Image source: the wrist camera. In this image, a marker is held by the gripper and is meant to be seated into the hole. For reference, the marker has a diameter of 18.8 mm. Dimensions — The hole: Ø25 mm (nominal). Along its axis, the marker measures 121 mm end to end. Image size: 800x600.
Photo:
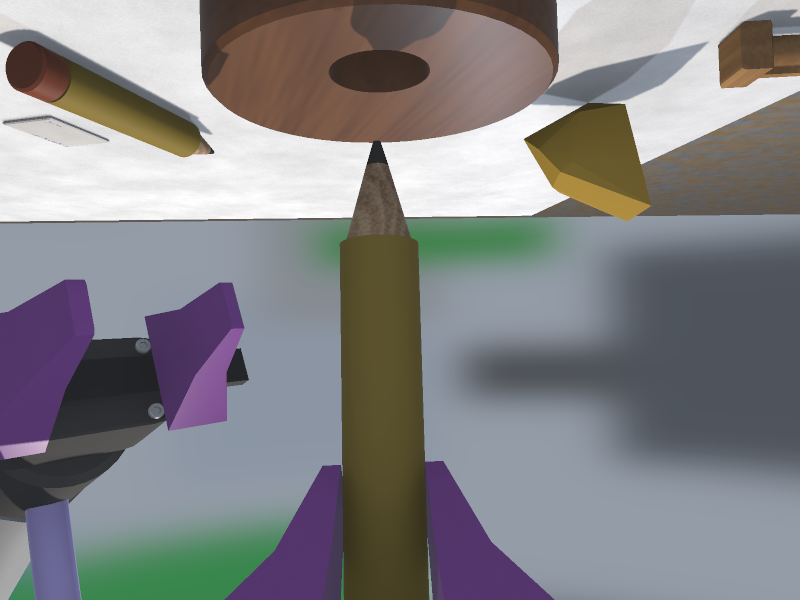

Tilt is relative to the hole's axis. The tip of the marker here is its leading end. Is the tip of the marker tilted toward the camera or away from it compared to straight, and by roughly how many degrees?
Away from the camera, 7.0°
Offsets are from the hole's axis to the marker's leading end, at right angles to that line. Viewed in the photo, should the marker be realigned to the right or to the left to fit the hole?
Right
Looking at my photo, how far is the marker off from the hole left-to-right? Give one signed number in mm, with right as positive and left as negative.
-1 mm
